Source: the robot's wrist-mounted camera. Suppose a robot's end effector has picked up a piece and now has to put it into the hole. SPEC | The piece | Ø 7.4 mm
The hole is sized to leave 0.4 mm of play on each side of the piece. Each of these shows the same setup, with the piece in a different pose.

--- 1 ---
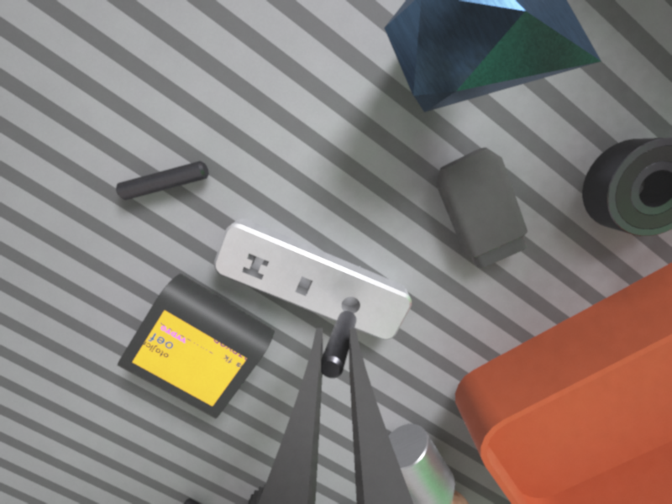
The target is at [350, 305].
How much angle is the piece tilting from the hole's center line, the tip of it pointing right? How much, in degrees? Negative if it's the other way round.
9

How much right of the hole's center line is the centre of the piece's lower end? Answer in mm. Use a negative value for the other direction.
-1.7

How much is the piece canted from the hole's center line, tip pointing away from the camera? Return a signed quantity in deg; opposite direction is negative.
4

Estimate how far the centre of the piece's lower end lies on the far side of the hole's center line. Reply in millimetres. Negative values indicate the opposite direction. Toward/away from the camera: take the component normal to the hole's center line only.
0.2
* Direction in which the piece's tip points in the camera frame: [0.17, -0.22, 0.96]

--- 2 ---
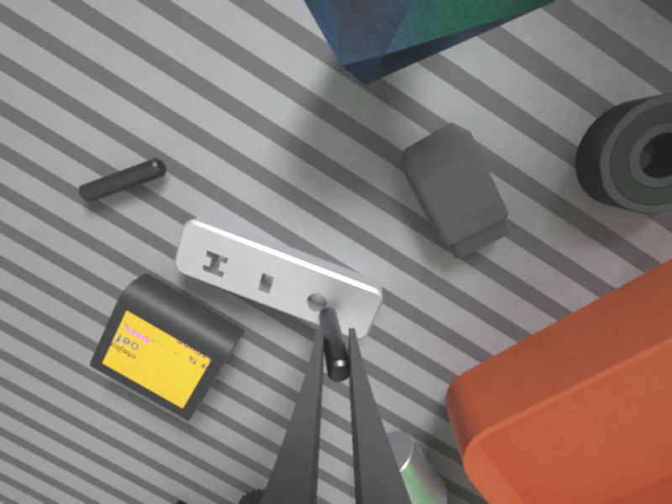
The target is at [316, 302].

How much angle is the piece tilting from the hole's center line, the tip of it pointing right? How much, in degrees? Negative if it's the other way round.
-12

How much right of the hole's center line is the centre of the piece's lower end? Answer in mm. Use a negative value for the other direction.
5.6

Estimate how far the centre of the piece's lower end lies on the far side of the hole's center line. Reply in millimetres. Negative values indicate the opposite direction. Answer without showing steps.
2.6
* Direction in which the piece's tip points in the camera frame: [-0.12, -0.30, 0.95]

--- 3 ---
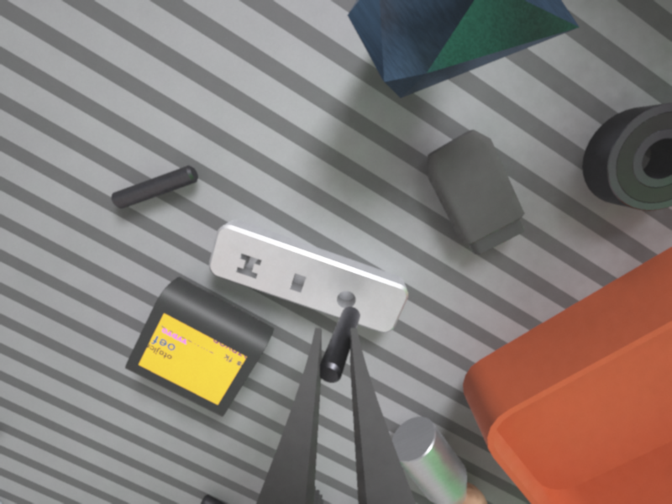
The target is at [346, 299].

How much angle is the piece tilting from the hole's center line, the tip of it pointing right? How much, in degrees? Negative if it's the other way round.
10

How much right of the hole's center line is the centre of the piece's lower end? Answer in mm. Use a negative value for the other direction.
2.2

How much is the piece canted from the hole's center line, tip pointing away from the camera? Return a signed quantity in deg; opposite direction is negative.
-3

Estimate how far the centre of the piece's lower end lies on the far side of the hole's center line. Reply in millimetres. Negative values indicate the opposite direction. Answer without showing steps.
0.7
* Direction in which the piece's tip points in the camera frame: [0.22, -0.33, 0.92]

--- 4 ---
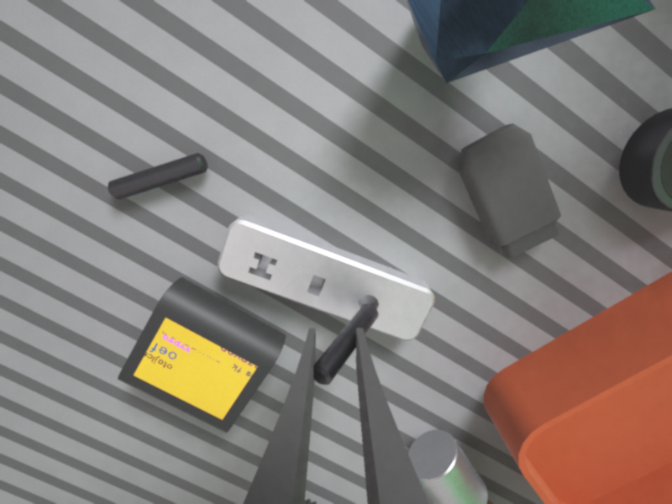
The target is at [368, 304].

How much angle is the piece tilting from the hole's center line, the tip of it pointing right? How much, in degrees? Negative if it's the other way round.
32

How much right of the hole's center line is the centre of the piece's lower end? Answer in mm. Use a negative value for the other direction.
0.5

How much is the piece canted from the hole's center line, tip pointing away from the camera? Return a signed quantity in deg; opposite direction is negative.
-5

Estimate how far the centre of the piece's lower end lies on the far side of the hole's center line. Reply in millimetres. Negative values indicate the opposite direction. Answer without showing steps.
1.4
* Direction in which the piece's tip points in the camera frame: [0.50, -0.42, 0.76]

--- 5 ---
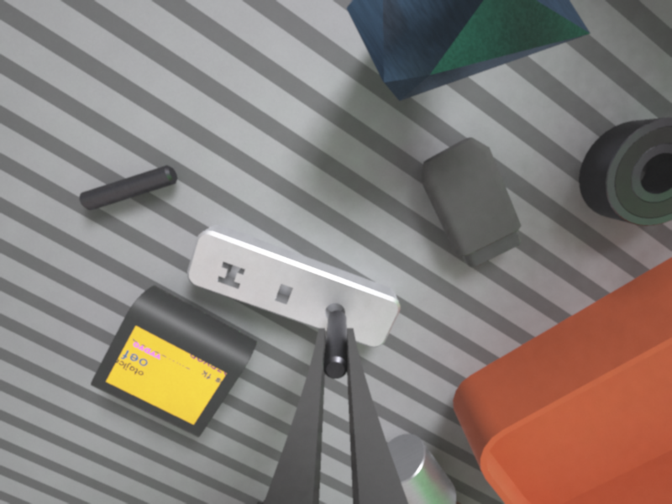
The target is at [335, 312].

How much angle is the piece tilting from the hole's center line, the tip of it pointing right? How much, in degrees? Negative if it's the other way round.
1

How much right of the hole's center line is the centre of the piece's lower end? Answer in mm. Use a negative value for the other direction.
0.8

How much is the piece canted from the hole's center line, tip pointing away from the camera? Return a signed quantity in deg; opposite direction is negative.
3

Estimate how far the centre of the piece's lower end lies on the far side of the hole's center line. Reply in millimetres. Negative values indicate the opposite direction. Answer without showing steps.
1.7
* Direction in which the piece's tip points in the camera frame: [0.02, -0.23, 0.97]

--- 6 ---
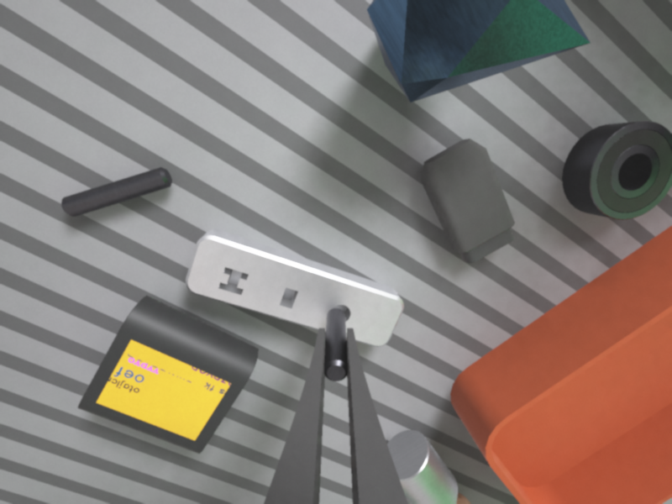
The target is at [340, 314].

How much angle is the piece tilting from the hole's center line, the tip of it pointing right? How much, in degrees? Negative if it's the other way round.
7

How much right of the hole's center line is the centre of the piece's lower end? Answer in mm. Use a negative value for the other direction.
-1.9
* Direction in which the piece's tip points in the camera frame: [0.00, -0.28, 0.96]

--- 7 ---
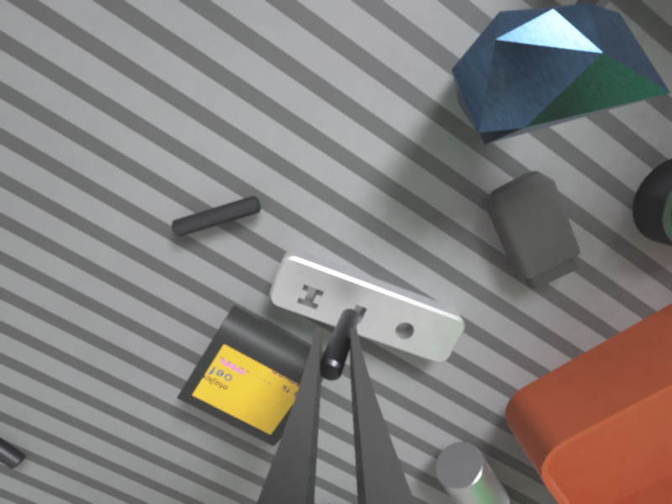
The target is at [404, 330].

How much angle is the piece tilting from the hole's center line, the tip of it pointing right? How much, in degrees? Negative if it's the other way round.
12

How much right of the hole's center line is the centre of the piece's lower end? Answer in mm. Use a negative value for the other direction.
-20.1

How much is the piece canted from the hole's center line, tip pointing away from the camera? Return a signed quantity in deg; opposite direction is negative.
3

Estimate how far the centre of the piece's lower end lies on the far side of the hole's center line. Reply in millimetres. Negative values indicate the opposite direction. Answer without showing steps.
-17.3
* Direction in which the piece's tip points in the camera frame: [0.21, -0.27, 0.94]

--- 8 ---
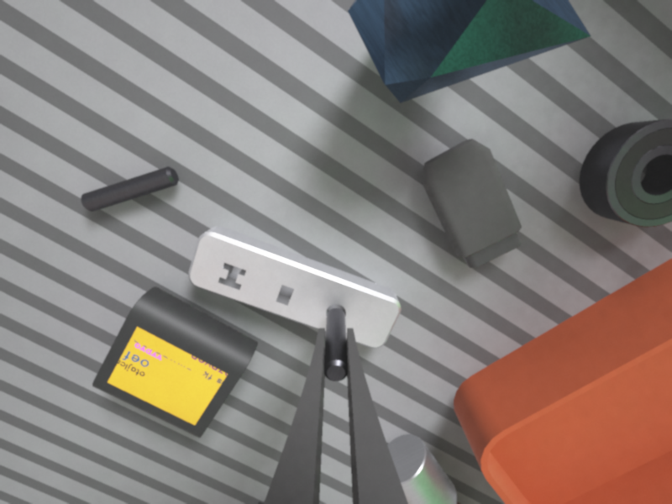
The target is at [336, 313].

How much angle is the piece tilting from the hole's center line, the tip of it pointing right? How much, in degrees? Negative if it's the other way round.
0

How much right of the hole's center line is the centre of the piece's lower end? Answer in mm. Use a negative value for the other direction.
0.0

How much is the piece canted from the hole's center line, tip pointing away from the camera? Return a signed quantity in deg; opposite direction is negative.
0

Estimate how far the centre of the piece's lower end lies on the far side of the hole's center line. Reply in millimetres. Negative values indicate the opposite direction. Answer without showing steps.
0.0
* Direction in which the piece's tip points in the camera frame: [0.00, -0.28, 0.96]
